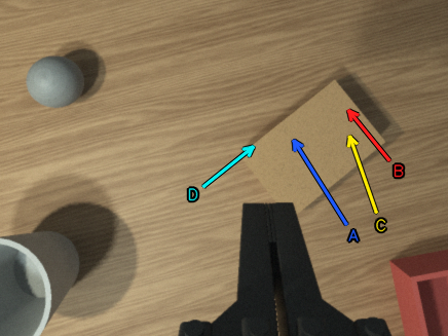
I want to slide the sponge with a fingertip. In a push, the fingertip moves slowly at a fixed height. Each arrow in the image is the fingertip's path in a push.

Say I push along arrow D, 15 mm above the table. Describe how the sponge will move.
It slides, and turns clockwise by about 15° (seen from above).
